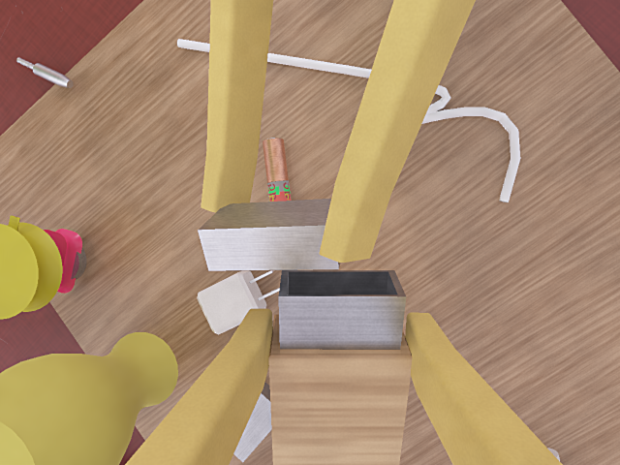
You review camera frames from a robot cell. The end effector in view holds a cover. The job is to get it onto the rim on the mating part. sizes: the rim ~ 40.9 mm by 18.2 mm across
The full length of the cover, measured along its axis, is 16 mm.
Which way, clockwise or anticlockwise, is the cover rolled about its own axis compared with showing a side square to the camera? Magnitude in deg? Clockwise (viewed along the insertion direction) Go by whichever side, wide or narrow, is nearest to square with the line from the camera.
20 degrees clockwise
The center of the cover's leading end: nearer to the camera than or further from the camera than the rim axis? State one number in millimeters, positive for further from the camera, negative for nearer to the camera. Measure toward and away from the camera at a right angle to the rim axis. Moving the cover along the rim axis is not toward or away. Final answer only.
+11.5
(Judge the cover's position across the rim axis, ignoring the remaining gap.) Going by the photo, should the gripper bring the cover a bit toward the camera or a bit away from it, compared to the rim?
A bit toward the camera, 11.5 mm.
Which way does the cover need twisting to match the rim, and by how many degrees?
Counterclockwise, 12°
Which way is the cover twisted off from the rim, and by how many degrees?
Clockwise, 12°
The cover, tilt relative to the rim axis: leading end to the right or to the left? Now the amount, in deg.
8 degrees right
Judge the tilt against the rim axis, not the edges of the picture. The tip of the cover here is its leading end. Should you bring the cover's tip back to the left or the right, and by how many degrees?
The left, 8°
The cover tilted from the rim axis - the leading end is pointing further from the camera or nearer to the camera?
further
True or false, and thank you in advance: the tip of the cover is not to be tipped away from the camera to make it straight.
True
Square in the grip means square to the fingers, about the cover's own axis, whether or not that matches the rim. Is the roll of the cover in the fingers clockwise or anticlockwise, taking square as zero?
anticlockwise
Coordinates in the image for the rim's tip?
(340, 282)
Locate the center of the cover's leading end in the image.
(280, 254)
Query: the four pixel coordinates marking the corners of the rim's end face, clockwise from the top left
(281, 270), (394, 270), (406, 296), (278, 296)
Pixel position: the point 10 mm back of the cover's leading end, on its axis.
(275, 229)
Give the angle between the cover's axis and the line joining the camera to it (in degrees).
63
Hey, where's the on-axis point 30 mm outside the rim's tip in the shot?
(343, 198)
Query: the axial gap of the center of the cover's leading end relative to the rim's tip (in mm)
5.2
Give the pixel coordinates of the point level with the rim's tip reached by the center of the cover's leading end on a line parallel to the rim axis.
(280, 266)
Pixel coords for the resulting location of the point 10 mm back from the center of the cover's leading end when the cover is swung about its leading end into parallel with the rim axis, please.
(279, 228)
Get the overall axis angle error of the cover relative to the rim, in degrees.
8
